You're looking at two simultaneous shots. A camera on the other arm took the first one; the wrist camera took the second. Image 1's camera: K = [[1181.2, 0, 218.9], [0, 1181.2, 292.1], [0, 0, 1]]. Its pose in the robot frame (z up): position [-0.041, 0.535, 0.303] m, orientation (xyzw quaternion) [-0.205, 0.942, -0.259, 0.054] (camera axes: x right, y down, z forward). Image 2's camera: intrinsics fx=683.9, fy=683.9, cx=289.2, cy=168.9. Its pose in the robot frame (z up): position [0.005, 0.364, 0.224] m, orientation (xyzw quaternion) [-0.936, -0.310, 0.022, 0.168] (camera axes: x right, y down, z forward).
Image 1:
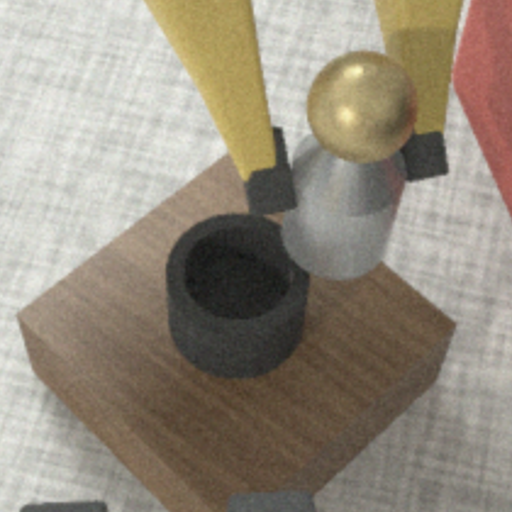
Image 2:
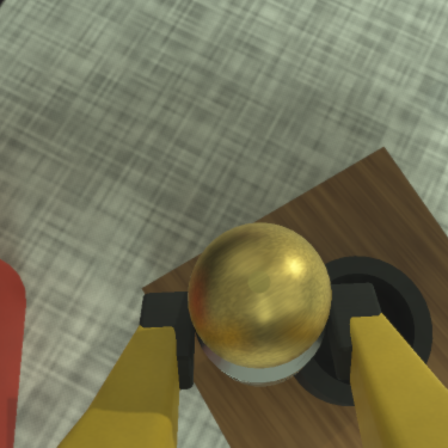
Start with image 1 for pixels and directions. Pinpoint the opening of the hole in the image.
[237, 272]
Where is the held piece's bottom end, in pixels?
[334, 235]
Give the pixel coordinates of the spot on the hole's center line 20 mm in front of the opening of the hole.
[239, 226]
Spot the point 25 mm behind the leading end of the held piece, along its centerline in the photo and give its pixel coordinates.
[348, 173]
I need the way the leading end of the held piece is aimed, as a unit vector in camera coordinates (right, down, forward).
[-0.03, 0.51, 0.86]
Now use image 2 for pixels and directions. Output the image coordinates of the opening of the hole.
[360, 328]
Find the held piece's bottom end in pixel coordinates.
[261, 327]
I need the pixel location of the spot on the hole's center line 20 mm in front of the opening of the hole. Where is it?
[375, 318]
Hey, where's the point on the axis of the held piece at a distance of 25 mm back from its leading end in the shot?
[260, 312]
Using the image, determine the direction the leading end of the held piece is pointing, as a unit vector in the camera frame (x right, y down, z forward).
[-0.03, 0.33, 0.94]
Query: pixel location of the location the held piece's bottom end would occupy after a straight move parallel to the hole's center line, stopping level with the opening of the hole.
[260, 331]
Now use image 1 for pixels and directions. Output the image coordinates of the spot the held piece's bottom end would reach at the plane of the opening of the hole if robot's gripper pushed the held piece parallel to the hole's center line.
[332, 253]
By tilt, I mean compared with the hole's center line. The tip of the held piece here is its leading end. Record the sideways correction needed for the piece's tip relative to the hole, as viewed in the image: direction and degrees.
Right, 2°
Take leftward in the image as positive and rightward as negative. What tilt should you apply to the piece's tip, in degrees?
-2°
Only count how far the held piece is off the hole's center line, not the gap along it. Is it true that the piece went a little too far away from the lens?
Yes
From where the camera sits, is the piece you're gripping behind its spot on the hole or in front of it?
Behind
